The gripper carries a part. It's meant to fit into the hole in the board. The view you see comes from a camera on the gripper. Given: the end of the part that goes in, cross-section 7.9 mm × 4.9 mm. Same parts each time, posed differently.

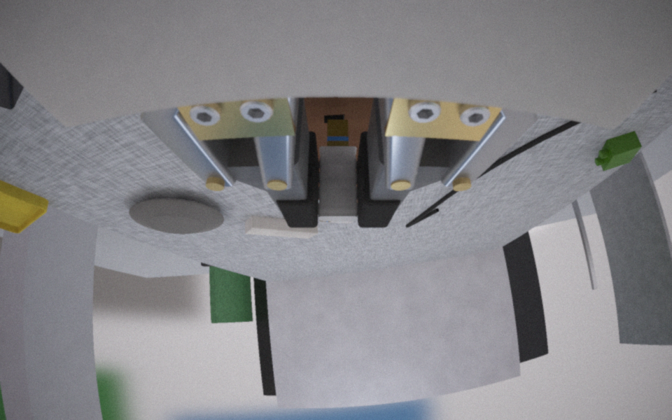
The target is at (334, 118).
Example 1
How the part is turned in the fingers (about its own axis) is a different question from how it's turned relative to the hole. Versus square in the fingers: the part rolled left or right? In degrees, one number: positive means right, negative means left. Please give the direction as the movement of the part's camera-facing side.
0
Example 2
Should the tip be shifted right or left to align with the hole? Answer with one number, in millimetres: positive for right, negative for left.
-1
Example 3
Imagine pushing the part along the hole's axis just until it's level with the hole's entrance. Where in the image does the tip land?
(336, 112)

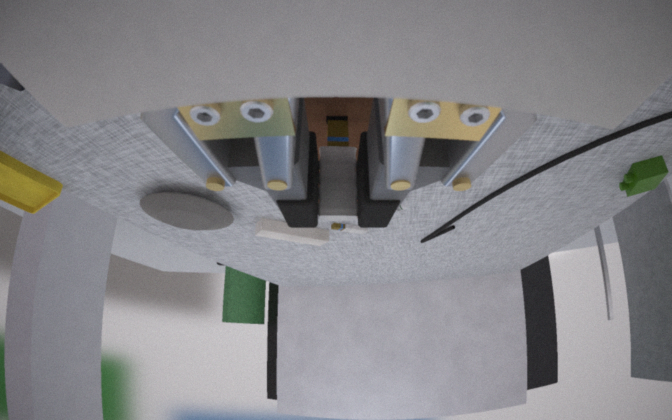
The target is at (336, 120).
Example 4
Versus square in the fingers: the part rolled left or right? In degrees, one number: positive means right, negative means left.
3
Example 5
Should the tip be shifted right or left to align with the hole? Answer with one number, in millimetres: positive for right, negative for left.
0
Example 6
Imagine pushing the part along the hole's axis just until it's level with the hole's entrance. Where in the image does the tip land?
(337, 122)

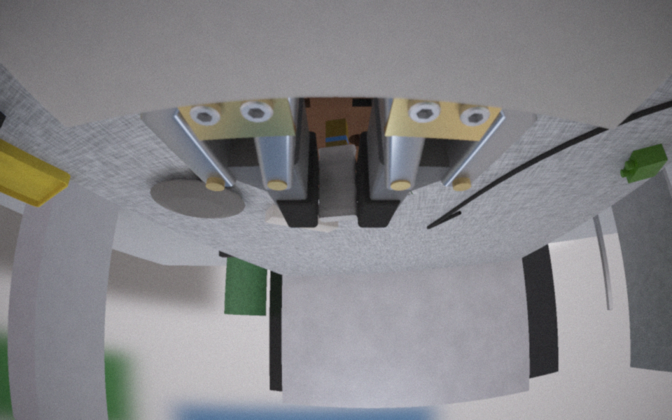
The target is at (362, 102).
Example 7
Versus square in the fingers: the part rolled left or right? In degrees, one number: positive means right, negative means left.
-12
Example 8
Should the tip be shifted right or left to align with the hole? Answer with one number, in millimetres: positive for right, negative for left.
11
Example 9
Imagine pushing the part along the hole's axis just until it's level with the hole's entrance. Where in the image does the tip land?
(336, 102)

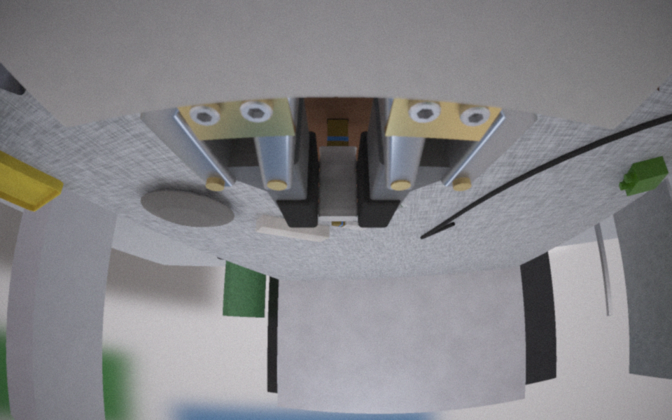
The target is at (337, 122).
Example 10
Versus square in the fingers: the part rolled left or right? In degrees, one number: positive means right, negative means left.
0
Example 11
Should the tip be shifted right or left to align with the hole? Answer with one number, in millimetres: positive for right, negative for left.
0
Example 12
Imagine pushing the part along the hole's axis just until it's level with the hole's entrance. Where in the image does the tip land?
(337, 122)
